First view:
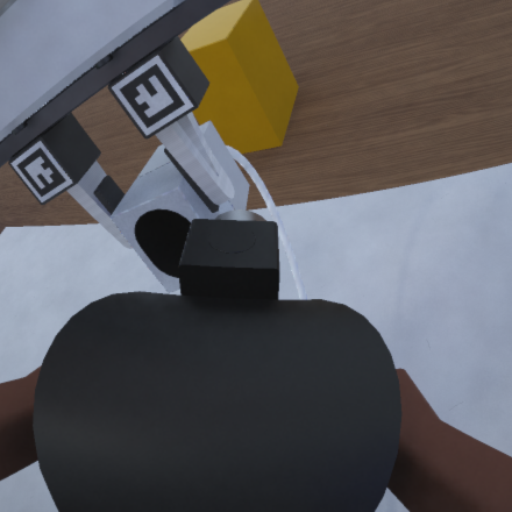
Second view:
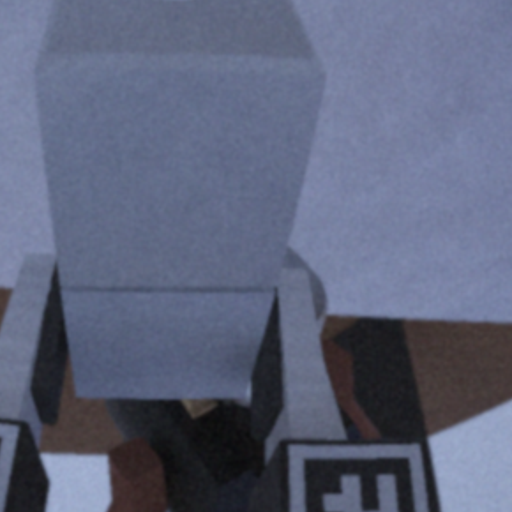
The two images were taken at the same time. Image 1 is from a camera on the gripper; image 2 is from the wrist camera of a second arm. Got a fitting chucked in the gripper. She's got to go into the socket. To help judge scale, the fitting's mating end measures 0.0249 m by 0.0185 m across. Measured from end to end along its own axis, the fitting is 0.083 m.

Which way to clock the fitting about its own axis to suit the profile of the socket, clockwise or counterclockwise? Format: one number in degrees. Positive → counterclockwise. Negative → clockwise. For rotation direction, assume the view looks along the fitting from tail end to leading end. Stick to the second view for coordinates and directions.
+29.5
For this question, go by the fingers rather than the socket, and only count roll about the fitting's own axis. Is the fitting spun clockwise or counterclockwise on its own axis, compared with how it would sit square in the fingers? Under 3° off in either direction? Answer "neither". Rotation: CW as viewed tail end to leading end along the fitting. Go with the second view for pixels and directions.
neither
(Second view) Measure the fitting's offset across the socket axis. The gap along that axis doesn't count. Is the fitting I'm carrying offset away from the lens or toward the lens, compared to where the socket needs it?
It's offset away from the lens.
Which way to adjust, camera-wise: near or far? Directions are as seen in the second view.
Near.
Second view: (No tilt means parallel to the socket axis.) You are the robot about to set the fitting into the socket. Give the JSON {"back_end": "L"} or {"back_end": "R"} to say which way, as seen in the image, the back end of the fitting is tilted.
{"back_end": "R"}
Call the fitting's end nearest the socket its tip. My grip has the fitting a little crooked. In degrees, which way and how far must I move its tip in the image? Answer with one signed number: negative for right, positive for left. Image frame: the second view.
-1.8°
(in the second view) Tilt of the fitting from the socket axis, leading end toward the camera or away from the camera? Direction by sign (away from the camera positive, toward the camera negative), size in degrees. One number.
-1.1
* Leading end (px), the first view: (240, 245)
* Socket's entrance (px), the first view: (172, 245)
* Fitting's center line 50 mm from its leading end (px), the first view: (227, 399)
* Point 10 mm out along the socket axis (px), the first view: (164, 267)
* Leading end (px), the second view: (264, 280)
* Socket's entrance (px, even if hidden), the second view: (159, 315)
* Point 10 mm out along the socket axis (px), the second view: (157, 349)
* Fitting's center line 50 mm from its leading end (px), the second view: (235, 413)
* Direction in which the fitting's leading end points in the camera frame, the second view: [-0.04, -0.70, -0.71]
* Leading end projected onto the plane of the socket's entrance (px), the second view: (264, 278)
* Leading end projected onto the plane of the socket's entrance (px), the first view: (240, 244)
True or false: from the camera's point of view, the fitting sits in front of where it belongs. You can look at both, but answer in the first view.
True
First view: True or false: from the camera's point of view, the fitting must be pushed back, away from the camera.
True
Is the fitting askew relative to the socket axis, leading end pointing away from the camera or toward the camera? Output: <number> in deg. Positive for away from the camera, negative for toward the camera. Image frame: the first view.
+0.9
